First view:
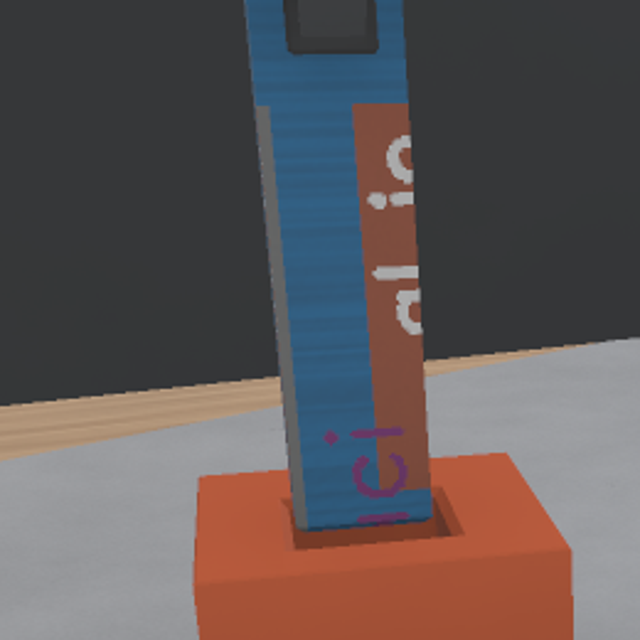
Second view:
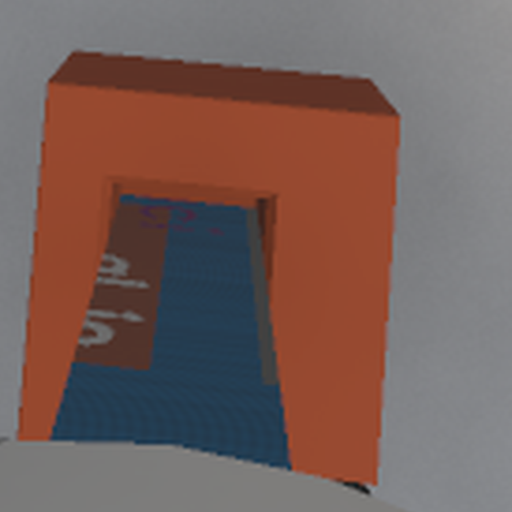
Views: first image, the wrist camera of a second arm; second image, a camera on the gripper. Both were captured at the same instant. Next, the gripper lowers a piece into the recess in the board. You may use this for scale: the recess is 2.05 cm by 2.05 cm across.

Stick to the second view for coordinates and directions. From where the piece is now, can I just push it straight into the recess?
Yes. It's lined up and straight, so guide it straight in.
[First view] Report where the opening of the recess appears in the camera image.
(368, 516)
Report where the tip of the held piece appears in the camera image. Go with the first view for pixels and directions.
(360, 509)
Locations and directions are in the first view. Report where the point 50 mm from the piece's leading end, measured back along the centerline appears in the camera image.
(329, 120)
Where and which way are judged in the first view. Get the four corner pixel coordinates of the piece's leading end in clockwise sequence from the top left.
(298, 497), (411, 488), (424, 522), (304, 532)
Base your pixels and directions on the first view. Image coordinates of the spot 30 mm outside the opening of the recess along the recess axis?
(351, 293)
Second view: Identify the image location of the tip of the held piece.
(183, 267)
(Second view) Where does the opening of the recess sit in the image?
(183, 272)
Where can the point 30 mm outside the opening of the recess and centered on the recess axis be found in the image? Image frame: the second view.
(175, 372)
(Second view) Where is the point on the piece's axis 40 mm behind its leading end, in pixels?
(172, 412)
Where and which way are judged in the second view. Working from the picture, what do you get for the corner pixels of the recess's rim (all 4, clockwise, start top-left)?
(111, 184), (267, 201), (256, 362), (98, 344)
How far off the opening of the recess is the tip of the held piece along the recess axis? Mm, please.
1.0 mm
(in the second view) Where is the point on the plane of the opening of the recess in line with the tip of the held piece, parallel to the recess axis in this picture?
(183, 264)
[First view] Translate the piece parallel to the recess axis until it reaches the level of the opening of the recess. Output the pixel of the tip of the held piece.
(360, 517)
